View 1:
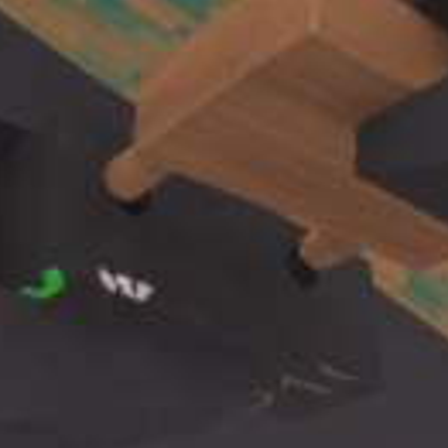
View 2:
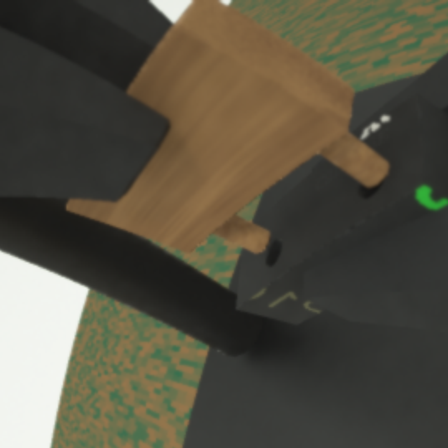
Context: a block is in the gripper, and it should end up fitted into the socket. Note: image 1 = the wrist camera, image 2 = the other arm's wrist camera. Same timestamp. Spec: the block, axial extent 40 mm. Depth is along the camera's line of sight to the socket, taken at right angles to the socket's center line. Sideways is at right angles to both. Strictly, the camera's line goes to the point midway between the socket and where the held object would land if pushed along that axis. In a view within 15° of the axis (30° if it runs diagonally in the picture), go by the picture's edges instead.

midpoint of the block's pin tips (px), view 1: (223, 218)
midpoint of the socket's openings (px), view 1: (225, 231)
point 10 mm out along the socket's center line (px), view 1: (282, 200)
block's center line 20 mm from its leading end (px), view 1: (334, 157)
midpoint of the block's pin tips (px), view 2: (314, 211)
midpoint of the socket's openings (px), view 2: (315, 220)
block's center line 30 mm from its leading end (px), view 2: (170, 136)
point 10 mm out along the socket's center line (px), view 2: (270, 202)
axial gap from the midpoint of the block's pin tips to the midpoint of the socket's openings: 2 mm
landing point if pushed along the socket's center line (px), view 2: (323, 215)
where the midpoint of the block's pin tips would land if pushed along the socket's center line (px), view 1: (212, 225)
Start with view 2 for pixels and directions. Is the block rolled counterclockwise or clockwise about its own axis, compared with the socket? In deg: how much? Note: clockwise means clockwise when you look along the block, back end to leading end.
0 degrees
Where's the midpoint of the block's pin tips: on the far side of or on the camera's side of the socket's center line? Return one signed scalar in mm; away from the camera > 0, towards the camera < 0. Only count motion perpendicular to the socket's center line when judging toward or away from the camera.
-2
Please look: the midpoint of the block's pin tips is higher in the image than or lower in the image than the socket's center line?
higher
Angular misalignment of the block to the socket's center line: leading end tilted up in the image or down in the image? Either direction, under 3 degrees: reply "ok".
down
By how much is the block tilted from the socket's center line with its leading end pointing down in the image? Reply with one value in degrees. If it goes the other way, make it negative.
8
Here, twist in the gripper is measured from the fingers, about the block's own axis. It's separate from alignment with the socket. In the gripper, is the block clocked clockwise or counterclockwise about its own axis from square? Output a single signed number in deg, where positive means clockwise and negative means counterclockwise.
0
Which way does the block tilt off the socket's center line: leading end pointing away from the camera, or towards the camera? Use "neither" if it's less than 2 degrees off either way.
neither
